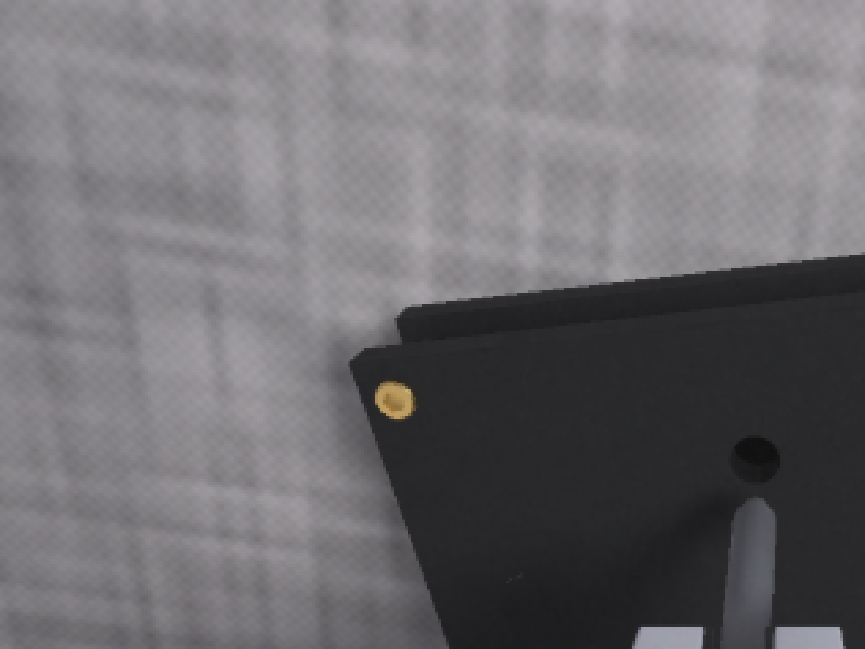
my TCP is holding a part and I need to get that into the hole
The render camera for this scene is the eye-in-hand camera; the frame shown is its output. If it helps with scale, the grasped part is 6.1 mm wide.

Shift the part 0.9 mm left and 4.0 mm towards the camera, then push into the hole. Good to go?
No. Swing the part's tail end 8.9 degrees towards the camera, pivoting on its tip. Then make that move, and push it straight in.
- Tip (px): (756, 506)
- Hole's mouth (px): (755, 460)
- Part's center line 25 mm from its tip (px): (747, 618)
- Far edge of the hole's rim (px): (752, 483)
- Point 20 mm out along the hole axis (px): (747, 521)
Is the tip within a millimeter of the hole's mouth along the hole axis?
No
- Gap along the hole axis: 6.9 mm
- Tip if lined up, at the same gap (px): (752, 480)
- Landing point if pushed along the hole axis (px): (758, 486)
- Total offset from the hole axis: 4.1 mm
